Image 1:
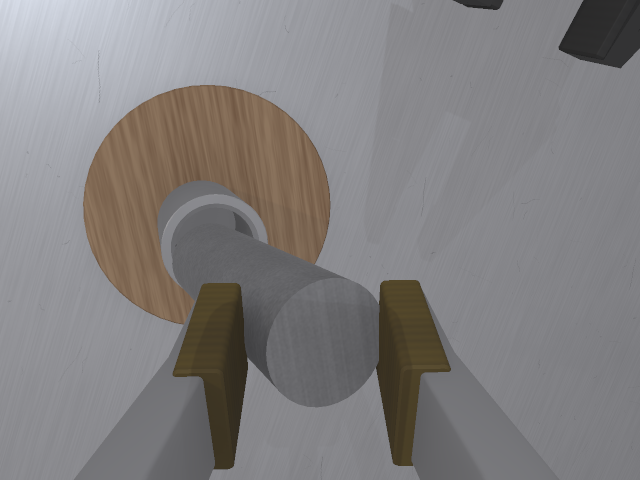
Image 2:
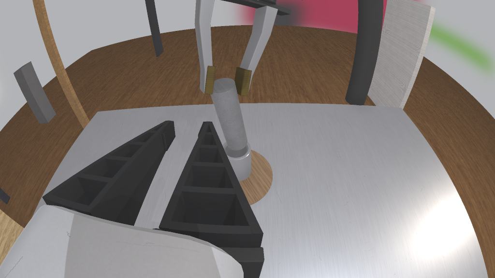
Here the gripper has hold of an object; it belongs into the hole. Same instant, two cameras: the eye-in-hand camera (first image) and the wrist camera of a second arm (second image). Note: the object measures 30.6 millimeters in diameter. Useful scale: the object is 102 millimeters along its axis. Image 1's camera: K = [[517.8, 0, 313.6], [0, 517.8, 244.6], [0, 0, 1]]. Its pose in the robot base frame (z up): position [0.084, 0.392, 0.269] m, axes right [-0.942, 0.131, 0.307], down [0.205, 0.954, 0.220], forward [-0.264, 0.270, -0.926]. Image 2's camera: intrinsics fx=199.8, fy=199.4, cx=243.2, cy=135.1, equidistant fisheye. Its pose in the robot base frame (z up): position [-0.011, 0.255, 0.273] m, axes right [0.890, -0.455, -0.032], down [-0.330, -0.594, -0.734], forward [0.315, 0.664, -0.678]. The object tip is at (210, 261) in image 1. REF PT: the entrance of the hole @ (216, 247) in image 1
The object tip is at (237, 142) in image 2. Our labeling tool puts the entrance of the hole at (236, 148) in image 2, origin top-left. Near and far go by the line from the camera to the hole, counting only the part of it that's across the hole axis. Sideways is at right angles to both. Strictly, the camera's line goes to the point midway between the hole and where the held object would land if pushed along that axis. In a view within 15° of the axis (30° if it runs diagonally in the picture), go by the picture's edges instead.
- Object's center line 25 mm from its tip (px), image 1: (229, 273)
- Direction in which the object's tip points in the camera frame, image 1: [-0.44, -0.16, 0.88]
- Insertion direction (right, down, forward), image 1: [-0.31, -0.22, 0.93]
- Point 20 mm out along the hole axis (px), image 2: (235, 138)
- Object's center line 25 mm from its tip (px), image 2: (234, 130)
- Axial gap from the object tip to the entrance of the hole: 8.8 mm
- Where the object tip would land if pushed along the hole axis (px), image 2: (237, 146)
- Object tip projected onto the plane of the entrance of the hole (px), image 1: (208, 255)
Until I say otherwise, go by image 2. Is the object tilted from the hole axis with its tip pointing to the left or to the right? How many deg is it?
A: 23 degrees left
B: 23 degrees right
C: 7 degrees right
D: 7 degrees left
C
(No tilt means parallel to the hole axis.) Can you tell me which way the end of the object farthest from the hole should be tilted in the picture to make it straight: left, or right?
Right
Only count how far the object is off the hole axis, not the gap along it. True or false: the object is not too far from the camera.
False
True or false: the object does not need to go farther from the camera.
True
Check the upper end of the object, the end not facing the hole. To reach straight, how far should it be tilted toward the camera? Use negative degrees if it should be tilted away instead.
-5°
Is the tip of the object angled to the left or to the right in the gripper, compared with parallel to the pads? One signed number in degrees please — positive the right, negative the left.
26
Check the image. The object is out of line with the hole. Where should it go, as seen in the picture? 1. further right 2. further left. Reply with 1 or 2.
2
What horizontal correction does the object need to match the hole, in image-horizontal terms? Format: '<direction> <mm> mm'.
left 2.5 mm
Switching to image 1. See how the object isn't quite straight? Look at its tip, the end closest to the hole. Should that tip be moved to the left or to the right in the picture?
Right
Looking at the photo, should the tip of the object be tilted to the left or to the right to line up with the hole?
To the right.
